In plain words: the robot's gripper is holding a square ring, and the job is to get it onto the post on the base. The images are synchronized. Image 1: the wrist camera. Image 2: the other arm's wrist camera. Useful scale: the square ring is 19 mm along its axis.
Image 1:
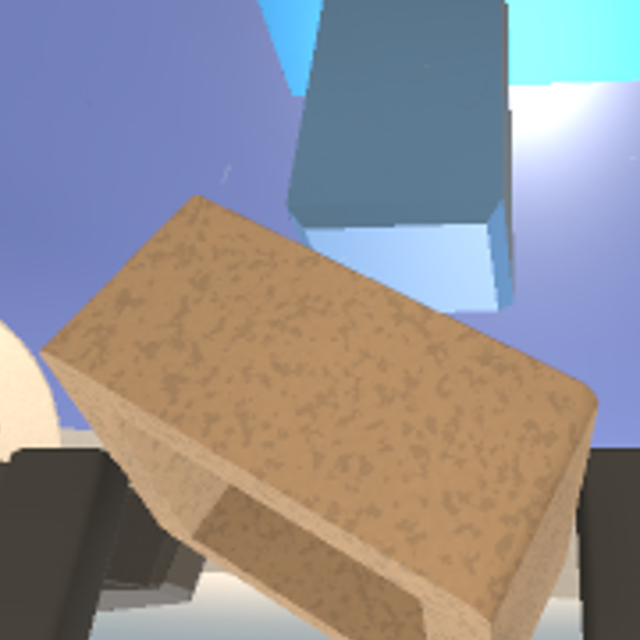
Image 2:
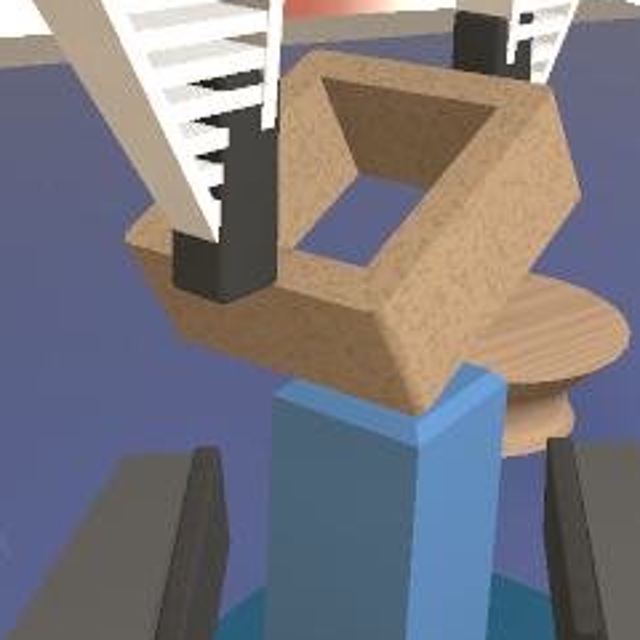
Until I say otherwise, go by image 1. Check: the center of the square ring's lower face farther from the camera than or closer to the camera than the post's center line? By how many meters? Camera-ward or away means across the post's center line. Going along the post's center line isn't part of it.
closer, 0.003 m
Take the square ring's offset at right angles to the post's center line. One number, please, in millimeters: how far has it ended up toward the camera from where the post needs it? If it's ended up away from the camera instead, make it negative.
+3 mm
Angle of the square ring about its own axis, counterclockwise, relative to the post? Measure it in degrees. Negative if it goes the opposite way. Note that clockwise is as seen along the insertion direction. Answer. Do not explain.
-4
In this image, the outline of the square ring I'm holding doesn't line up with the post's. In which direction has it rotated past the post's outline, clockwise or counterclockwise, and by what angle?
Clockwise, 4°.
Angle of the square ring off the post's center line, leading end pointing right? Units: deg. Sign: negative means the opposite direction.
28
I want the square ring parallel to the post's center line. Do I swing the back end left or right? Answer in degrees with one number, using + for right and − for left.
28
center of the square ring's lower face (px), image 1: (393, 393)
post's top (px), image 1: (407, 272)
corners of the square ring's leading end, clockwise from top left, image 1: (187, 187), (602, 389), (565, 565), (264, 396)
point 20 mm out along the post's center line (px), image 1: (396, 435)
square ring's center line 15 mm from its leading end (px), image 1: (310, 520)
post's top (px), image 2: (394, 375)
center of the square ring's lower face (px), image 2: (382, 264)
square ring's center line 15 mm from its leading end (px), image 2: (349, 186)
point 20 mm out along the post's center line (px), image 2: (401, 247)
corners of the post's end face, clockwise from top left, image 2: (292, 381), (375, 333), (491, 370), (415, 424)
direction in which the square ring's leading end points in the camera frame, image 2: [0.24, 0.77, 0.59]
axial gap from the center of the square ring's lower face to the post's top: 0.017 m
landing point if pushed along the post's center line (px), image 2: (376, 369)
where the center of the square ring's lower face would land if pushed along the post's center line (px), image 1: (404, 259)
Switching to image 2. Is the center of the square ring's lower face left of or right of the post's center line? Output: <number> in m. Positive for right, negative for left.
-0.003
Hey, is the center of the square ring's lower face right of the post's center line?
no
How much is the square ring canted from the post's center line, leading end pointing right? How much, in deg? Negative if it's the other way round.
19
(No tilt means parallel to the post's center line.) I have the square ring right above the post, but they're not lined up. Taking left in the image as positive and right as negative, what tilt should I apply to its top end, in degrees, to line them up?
-19°
